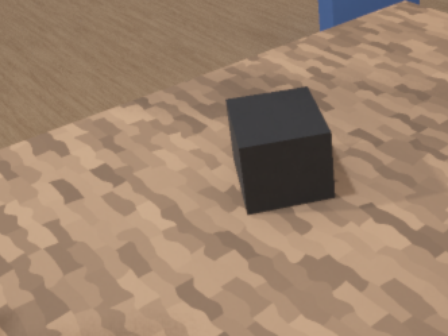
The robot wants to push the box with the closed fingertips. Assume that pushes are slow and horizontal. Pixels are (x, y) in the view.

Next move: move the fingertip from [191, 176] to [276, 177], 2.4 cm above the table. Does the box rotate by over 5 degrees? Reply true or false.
true
